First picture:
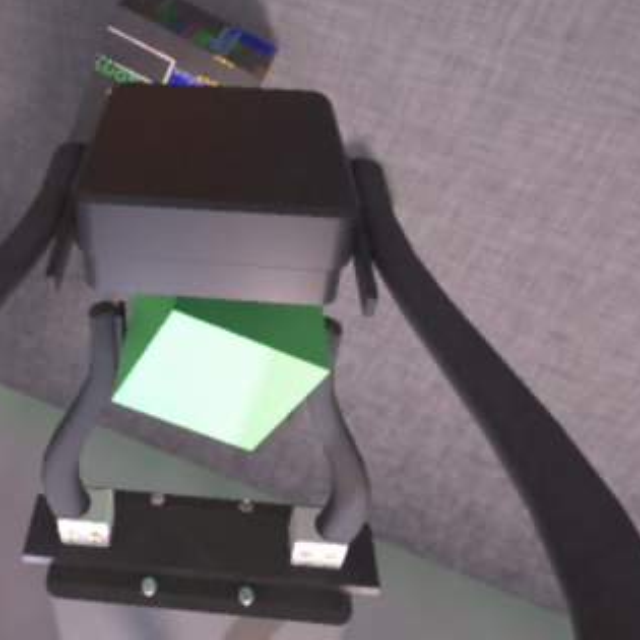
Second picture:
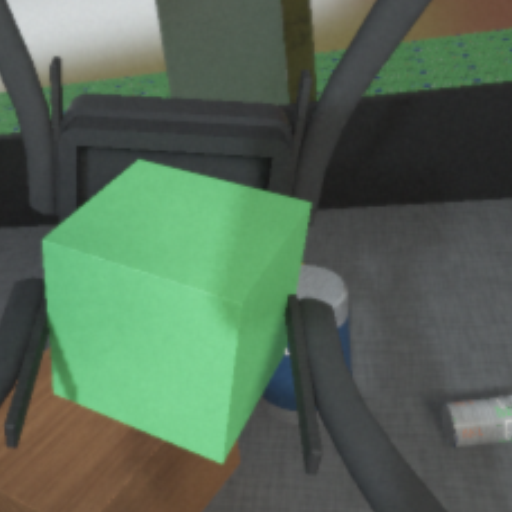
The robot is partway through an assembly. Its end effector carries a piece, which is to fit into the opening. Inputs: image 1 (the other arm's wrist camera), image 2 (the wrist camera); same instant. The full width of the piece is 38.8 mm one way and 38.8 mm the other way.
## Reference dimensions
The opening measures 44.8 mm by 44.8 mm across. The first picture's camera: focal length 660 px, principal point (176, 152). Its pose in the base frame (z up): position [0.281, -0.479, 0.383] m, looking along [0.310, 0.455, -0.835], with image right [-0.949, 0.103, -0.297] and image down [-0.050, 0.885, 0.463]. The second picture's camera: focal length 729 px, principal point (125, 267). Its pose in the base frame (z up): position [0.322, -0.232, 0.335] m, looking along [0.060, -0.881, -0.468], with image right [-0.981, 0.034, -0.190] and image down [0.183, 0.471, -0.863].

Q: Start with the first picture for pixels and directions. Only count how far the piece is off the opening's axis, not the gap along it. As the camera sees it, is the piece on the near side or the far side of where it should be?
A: the near side
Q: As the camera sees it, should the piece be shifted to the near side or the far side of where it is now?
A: the far side
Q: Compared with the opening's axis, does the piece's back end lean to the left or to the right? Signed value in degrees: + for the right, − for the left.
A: -24
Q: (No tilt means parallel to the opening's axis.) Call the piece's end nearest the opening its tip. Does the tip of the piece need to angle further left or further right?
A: Further left
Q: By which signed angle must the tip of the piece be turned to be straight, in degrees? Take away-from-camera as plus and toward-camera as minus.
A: +4°
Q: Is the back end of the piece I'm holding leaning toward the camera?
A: No.
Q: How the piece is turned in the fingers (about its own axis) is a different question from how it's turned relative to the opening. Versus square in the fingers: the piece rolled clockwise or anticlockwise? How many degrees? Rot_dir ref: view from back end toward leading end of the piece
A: Anticlockwise, 1°
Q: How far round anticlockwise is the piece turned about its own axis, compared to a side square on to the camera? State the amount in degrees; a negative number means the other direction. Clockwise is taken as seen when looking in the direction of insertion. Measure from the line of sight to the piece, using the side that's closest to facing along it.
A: -25
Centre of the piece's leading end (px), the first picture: (253, 278)
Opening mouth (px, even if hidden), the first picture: (212, 222)
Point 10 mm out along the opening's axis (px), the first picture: (210, 255)
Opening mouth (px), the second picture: (167, 238)
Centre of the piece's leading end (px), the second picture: (214, 256)
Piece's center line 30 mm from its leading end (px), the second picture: (152, 332)
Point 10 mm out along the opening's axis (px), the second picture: (166, 258)
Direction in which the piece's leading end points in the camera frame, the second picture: [0.49, -0.50, 0.72]
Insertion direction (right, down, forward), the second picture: [0.09, -0.49, 0.86]
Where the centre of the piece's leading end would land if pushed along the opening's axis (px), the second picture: (213, 229)
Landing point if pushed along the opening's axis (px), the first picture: (258, 233)
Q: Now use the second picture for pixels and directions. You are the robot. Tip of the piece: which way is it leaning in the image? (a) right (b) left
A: a
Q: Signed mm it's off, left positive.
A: -10.9 mm
